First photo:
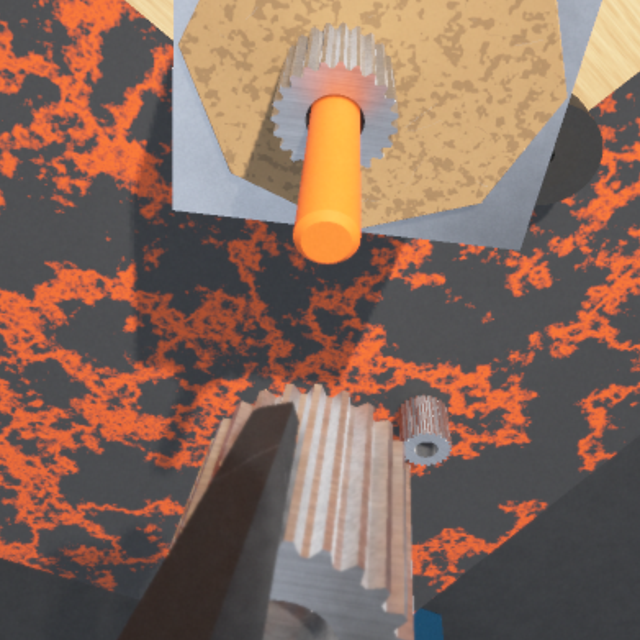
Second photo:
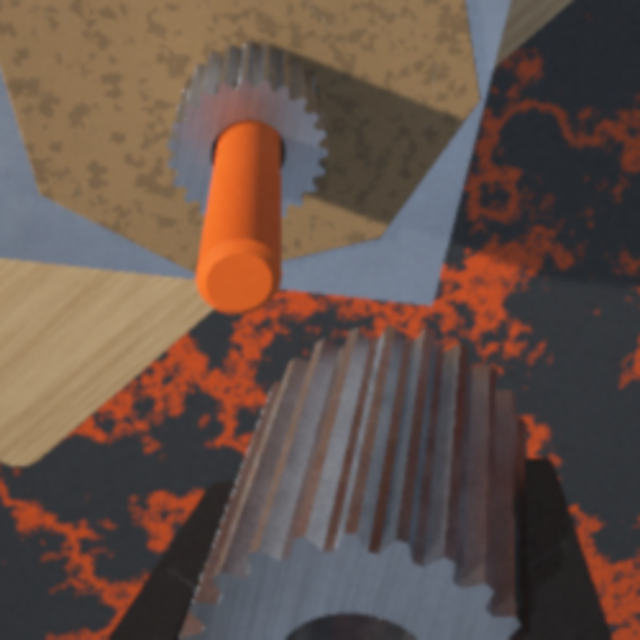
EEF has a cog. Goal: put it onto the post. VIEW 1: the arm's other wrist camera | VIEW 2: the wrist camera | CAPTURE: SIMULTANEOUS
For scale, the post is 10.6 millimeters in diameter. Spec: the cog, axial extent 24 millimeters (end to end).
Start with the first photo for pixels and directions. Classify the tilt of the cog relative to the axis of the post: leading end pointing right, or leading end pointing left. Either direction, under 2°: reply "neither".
right
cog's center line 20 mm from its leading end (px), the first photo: x=283, y=612
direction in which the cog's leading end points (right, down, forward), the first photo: [0.04, -0.28, 0.96]
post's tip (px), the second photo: x=239, y=282
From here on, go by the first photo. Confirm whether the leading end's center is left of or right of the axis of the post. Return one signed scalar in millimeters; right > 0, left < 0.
-0.2
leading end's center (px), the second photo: x=393, y=441
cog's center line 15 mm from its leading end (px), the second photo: x=372, y=572
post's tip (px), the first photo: x=326, y=242
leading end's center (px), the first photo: x=308, y=471
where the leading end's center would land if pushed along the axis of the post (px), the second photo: x=366, y=291
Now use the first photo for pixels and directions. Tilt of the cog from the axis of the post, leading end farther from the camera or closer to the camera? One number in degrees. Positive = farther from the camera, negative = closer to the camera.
13
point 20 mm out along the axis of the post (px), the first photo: x=319, y=336
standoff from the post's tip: 28.1 mm
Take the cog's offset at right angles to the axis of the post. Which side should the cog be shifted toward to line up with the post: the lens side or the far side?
the lens side
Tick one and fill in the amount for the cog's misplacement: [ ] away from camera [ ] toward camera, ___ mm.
Away from camera, 16.1 mm
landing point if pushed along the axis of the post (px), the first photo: x=319, y=319
